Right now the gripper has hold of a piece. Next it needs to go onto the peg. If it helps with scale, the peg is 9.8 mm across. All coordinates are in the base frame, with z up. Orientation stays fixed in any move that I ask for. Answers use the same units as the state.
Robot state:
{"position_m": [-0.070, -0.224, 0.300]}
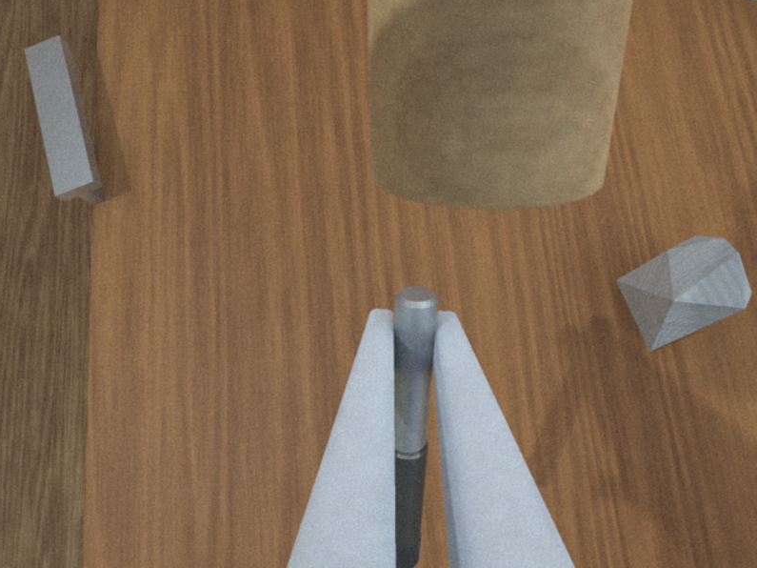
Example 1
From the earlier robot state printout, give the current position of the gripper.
[-0.070, -0.224, 0.300]

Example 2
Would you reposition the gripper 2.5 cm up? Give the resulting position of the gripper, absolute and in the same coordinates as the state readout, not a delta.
[-0.070, -0.224, 0.325]
